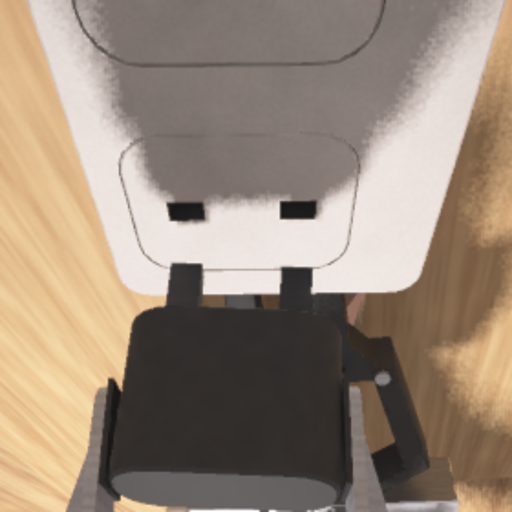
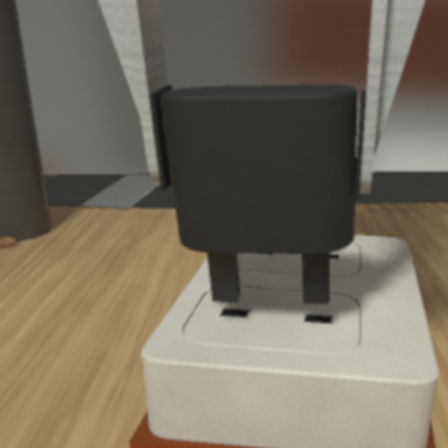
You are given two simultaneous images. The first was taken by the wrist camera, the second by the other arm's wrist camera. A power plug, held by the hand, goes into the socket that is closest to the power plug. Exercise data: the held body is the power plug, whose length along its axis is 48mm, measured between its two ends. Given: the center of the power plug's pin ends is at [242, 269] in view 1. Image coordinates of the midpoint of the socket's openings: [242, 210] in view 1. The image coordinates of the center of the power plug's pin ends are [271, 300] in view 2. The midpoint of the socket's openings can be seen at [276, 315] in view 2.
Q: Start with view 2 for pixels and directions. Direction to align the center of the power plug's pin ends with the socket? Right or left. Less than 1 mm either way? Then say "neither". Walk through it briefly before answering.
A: Tip at [271, 300], socket at [276, 315]
Gap along the axis ≈ 8.0 mm
Pushed straight in, it lands at [271, 329]
Its miss has a component of 5.2 px left
Scale that way ≈ 3.93 px/mm
Offset = 5.2 / 3.93 = 1.3 mm
So: right
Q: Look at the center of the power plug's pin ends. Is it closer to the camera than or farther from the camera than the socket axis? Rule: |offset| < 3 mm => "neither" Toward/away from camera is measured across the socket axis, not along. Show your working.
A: View 2: tip at [271, 300], socket at [276, 315]
View 1: tip at [242, 269], socket at [242, 210]
Let g be the gap along the axis, d the offset away from view 2's camera, and s the offset to the right in view 2
s ≈ -1.3 mm
In view 2 it looks 3.7 mm out along the axis: 0.89 g + 0.45 d = 3.7
In view 1 it looks 11.2 mm out along the axis: 0.71 g - 0.69 d - 0.13 s = 11.2
Solving: g = 8.1 mm, d = -7.7 mm
So: closer
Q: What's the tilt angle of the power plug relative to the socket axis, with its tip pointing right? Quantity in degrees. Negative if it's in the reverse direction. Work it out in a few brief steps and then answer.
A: Tip at [271, 300]
30 mm back along its center line: [264, 176]
If it were straight, that would be at [272, 176]
The difference has a component of 8.5 px left
At about 4.6 px/mm, that's 8.5 / 4.6 = 1.8 mm
Its tail end leans asin(1.8 / 30) = 3° that way, so its tip points right
So: 3
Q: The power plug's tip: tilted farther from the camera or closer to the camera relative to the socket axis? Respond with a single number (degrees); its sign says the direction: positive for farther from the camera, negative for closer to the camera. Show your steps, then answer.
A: If it were straight, the power plug would be seen about 65° from end-on
It's seen about 64° from end-on
Its tail end leans 65 - 64 = 1° closer to the camera, so its tip points farther from the camera
So: 1
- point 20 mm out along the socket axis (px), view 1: [241, 293]
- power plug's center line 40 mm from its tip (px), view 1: [228, 452]
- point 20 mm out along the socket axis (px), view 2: [277, 243]
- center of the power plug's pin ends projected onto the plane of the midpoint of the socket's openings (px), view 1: [242, 239]
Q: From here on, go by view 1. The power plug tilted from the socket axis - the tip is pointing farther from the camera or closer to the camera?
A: closer
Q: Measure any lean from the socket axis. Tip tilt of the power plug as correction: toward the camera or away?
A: As correction, the tip should be tilted 2° away from the camera.
